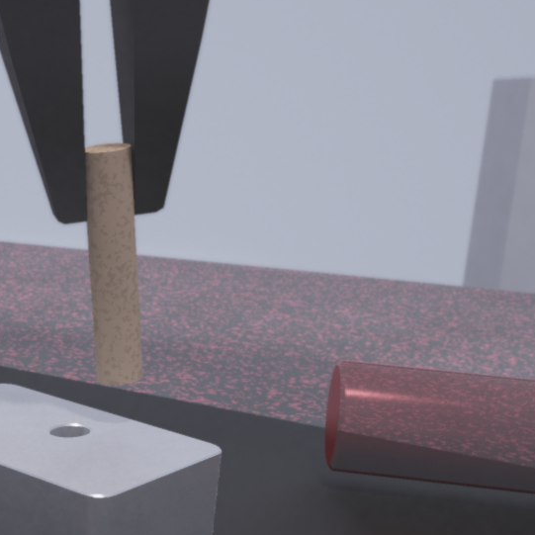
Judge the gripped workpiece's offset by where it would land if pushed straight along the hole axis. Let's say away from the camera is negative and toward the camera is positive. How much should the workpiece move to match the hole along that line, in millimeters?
+7 mm
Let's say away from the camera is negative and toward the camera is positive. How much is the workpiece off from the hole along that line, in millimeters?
-7 mm
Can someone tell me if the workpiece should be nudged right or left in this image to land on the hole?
It should be nudged left.
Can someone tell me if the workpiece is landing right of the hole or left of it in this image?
It's landing right of it.
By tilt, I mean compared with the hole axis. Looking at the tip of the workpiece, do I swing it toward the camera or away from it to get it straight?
Toward
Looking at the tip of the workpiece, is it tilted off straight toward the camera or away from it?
Away
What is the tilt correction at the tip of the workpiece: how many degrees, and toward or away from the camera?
11° toward the camera
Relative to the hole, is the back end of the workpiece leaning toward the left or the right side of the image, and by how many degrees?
Toward the left side, 8 degrees
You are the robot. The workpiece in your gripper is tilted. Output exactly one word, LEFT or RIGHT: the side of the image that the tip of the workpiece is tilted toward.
RIGHT
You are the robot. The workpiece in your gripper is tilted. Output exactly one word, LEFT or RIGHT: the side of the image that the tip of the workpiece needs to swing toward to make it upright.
LEFT
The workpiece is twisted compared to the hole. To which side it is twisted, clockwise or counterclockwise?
Clockwise
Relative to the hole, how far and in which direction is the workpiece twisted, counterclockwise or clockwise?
It's twisted 40° clockwise.
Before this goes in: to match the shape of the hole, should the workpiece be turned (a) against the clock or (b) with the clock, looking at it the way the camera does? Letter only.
a
